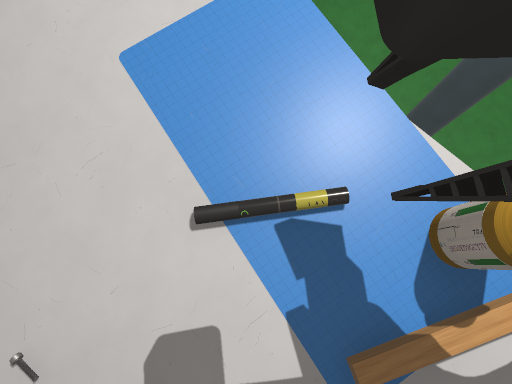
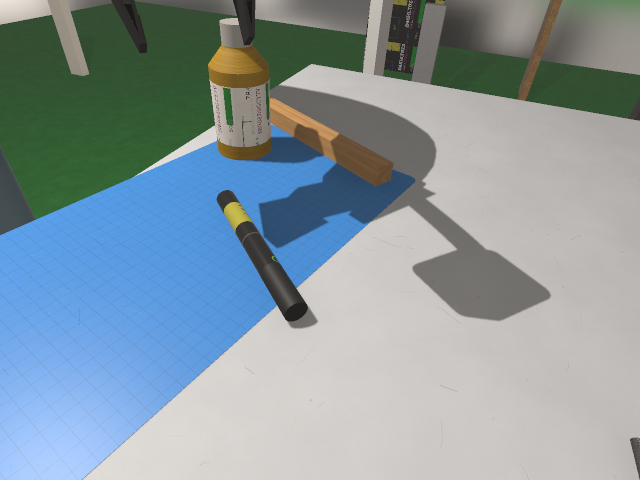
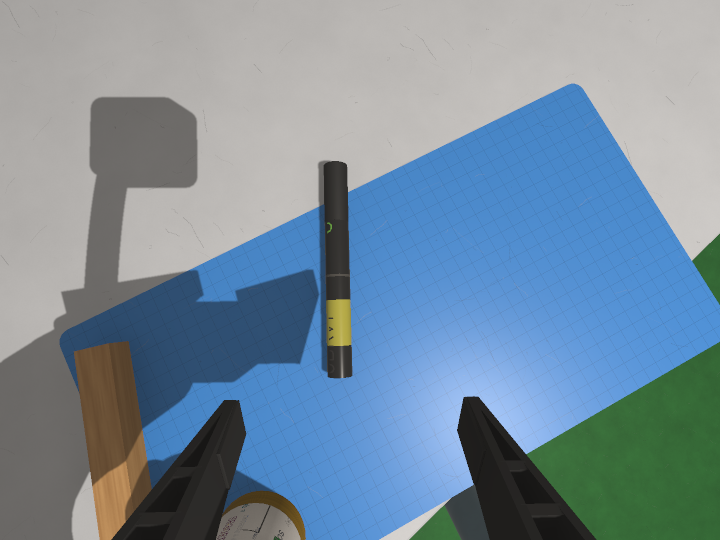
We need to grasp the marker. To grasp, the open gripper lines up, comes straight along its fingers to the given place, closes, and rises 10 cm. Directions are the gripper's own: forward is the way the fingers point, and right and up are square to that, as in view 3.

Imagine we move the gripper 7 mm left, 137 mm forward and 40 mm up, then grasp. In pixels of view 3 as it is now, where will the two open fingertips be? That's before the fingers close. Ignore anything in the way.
(284, 172) and (393, 172)

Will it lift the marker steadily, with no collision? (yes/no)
no
